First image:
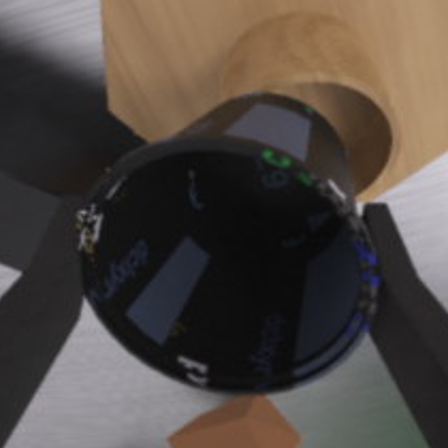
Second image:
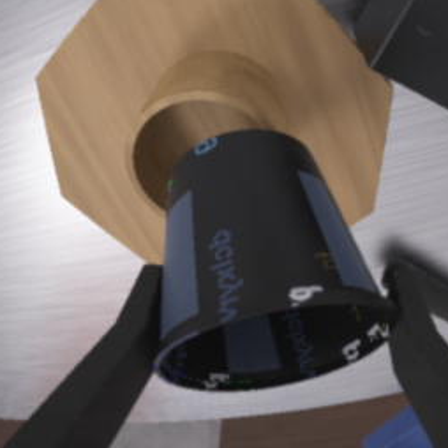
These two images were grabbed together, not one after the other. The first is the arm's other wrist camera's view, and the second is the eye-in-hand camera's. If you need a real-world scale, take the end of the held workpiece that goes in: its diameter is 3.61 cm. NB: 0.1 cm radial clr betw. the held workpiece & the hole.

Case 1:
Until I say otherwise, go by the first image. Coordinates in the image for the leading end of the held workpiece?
x=266, y=171
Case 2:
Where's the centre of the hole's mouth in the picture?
x=310, y=152
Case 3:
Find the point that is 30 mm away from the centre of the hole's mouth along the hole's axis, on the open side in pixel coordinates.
x=325, y=251
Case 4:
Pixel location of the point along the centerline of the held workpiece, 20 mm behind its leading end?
x=248, y=214
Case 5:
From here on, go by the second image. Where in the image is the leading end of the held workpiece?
x=243, y=182
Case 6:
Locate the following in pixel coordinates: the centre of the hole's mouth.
x=204, y=168
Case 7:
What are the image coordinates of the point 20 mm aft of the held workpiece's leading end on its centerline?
x=257, y=253
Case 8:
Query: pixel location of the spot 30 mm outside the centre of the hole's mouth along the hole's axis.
x=184, y=247
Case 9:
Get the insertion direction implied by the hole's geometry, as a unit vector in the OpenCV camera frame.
[0.01, -0.49, 0.87]
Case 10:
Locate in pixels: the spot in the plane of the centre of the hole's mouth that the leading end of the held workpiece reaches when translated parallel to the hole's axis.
x=245, y=167
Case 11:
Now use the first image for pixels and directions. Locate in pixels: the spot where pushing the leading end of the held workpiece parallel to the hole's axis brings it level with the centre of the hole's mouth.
x=265, y=152
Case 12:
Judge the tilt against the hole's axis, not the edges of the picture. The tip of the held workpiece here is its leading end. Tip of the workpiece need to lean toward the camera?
Yes
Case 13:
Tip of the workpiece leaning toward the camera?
No
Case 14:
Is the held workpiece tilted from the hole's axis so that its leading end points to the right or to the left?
Right
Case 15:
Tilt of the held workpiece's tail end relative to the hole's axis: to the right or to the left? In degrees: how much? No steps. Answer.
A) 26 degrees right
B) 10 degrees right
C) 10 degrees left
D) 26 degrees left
C
